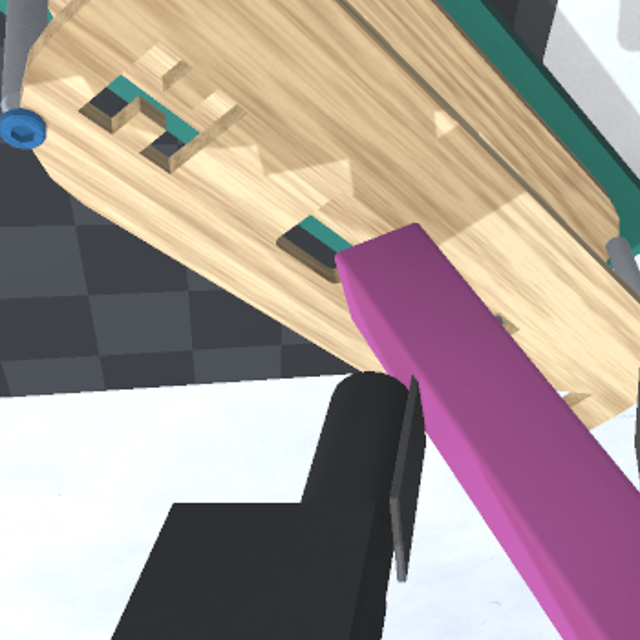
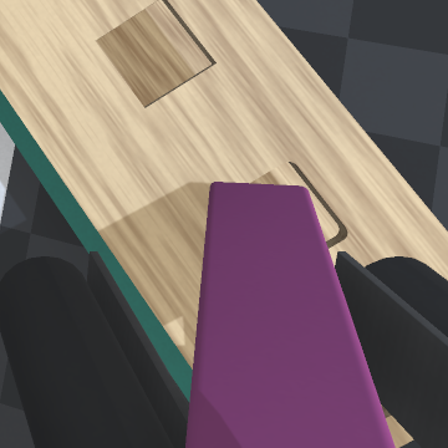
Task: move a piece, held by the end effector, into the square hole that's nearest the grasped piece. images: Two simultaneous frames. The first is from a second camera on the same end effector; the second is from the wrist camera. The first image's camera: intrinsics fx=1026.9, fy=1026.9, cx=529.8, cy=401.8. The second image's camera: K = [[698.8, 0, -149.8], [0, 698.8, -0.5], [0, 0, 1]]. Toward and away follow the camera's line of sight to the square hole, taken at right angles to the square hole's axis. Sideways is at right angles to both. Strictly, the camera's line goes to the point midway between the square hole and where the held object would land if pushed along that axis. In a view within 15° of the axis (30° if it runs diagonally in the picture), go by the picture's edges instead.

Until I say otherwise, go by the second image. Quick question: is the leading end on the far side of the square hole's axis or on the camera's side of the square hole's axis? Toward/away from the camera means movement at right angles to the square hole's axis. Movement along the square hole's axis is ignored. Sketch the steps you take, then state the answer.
The second image: leading end at (260, 225), square hole at (282, 219)
The first image: leading end at (384, 272), square hole at (340, 240)
Let g be the gap along the axis, d the offset away from the second image's camera, and s the offset downward in the second image
s ≈ 2.5 mm
In the second image it looks -2.2 mm out along the axis: 0.31 g + 0.95 d - 0.03 s = -2.2
In the first image it looks 5.6 mm out along the axis: 0.71 g - 0.31 d - 0.63 s = 5.6
Solving: g = 8.0 mm, d = -4.8 mm
Answer: camera's side
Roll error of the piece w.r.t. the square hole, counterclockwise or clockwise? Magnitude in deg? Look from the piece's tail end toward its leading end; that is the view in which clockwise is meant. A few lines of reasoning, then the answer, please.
Across its leading end, its midline runs from (215, 222) to (308, 229)
Matched to the square hole, that would run from (223, 243) to (299, 207)
So it's rolled about 32° clockwise
Answer: clockwise, 32°
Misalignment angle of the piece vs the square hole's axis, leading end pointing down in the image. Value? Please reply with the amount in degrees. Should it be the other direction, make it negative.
-16
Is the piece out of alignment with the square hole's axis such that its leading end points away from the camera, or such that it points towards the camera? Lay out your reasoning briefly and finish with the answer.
Leading end at (260, 225)
50 mm back along its center line: (280, 404)
If it were straight, that would be at (441, 322)
The difference has a component of 95.1 px towards the camera
At about 13.45 px/mm, that's 95.1 / 13.45 = 7.1 mm
Its tail end leans asin(7.1 / 50) = 8° that way, so its leading end points away from the camera
Answer: away
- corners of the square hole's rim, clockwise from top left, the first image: (271, 242), (344, 189), (405, 238), (336, 286)
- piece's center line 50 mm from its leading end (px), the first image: (551, 498)
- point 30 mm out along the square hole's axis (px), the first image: (372, 398)
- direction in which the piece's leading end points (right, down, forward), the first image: [-0.48, -0.61, 0.63]
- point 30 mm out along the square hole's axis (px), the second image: (366, 257)
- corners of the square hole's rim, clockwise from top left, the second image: (215, 203), (291, 158), (352, 235), (273, 280)
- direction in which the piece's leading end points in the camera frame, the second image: [0.48, -0.05, 0.88]
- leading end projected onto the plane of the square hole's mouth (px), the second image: (245, 217)
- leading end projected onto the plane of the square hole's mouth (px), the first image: (375, 234)
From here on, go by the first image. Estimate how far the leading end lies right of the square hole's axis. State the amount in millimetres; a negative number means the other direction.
5.4
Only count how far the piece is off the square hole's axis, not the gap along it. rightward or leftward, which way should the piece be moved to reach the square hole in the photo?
leftward
